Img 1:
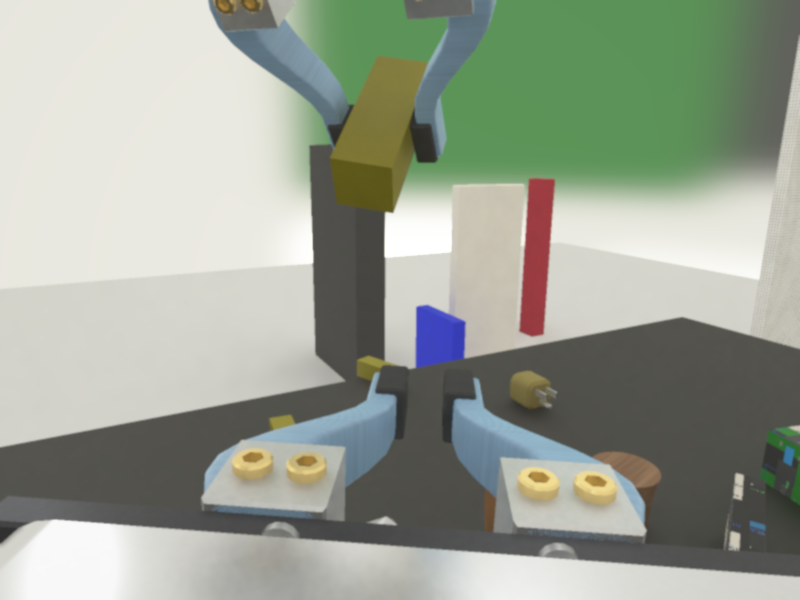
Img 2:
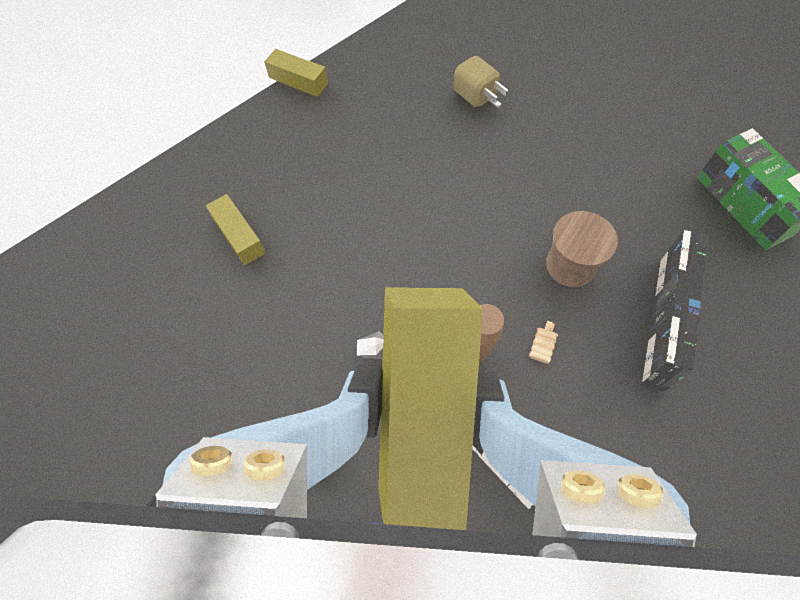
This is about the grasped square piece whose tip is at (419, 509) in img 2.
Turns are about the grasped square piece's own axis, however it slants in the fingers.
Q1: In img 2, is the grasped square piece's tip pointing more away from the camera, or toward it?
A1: Away
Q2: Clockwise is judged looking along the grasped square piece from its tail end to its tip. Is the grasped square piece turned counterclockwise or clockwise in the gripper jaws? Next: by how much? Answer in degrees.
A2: 11° counterclockwise
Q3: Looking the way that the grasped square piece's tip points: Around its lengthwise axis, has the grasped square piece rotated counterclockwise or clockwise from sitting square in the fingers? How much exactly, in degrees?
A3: 11° counterclockwise
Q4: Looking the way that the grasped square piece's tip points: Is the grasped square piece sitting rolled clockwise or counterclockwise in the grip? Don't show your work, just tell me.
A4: Counterclockwise
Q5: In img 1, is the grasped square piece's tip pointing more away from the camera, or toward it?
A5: Toward
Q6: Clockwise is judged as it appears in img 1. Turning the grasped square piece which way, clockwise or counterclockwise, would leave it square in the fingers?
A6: Counterclockwise
